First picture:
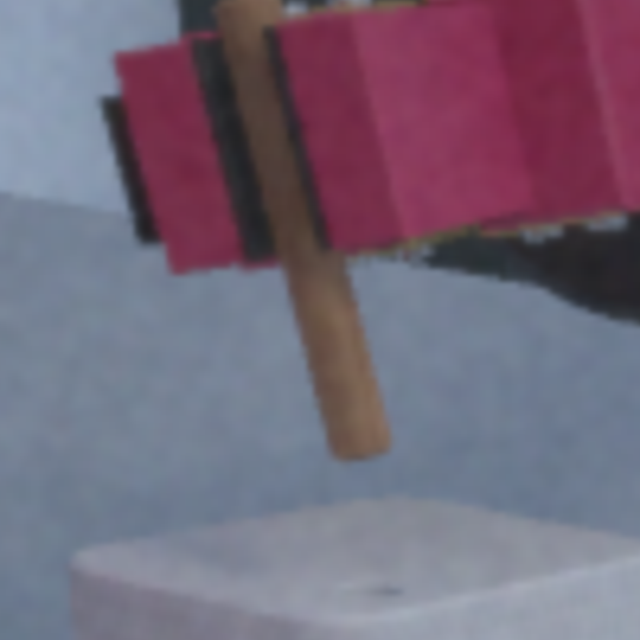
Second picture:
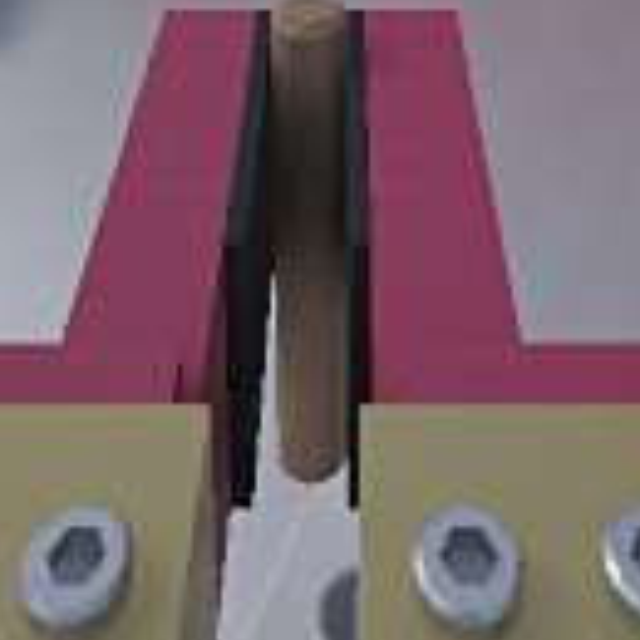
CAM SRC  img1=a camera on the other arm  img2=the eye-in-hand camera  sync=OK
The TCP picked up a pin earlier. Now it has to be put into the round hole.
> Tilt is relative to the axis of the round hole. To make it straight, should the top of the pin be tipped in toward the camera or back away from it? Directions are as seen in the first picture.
It should be tipped 4 degrees in toward the camera.
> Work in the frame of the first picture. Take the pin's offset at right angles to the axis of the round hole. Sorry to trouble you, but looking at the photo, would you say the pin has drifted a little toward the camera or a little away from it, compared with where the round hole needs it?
toward
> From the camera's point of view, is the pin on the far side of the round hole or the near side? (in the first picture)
The near side
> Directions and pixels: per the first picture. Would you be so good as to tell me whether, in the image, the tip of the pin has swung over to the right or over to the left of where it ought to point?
It has swung 12° over to the right.
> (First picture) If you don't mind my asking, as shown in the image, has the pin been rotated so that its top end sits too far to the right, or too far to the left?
Its top end sits 12° too far to the left.
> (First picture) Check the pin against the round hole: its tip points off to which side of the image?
Right
